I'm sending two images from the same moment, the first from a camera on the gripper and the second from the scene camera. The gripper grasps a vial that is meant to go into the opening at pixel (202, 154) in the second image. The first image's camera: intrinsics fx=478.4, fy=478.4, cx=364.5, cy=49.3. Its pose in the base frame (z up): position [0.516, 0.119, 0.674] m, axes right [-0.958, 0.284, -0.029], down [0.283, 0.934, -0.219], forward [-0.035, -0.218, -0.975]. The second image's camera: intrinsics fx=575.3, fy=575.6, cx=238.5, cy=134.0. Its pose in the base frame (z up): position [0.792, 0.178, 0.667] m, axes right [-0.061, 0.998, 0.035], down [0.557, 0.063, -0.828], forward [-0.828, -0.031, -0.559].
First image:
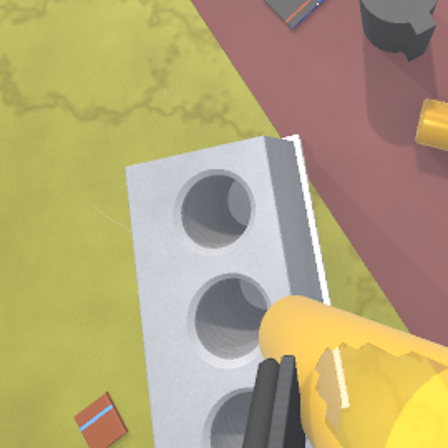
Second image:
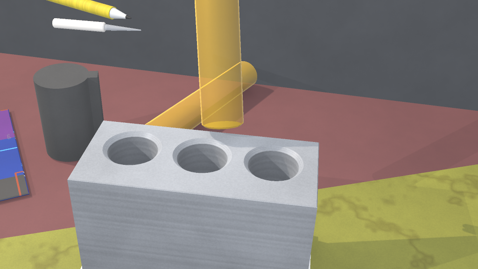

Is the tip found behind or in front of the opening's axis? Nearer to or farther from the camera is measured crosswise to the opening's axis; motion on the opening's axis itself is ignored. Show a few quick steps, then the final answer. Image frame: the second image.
The second image: tip at (222, 125), opening at (202, 154)
The first image: tip at (292, 332), opening at (229, 320)
Let g be the gap along the axis, d the offset away from the second image's camera, and s the offset to the right in the second image
s ≈ 9.6 mm
In the second image it looks 14.6 mm out along the axis: 0.81 g + 0.59 d - 0.01 s = 14.6
In the first image it looks -10.2 mm out along the axis: 0.39 g - 0.84 d + 0.39 s = -10.2
Solving: g = 4.5 mm, d = 18.7 mm
Answer: behind
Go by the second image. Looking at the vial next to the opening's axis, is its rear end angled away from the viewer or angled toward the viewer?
away
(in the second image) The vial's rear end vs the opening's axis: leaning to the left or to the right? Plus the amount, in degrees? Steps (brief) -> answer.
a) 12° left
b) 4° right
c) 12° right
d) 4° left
Tip at (222, 125)
50 mm back along its center line: (217, 21)
If it were straight, that would be at (224, 30)
The difference has a component of 6.8 px to the left
At about 2.19 px/mm, that's 6.8 / 2.19 = 3.1 mm
Its rear end leans asin(3.1 / 50) = 4° that way, so its tip points to the right
Answer: d
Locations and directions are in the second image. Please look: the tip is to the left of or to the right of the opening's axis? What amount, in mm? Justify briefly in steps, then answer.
Tip at (222, 125), opening at (202, 154)
Gap along the axis ≈ 4.5 mm
Pushed straight in, it lands at (222, 132)
Its miss has a component of 20.0 px to the right
Scale that way ≈ 2.08 px/mm
Offset = 20.0 / 2.08 = 9.6 mm
Answer: right, 9.6 mm
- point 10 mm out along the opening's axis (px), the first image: (219, 331)
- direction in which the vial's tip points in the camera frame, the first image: [-0.28, 0.39, 0.88]
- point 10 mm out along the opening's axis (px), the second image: (202, 137)
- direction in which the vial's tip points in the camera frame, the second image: [0.04, 0.97, 0.23]
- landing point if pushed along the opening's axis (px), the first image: (295, 327)
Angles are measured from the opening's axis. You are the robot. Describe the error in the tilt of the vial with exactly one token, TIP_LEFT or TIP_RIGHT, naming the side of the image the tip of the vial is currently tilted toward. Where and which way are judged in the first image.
TIP_LEFT
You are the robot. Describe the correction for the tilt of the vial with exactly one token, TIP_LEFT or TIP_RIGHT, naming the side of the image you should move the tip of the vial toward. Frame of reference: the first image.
TIP_RIGHT
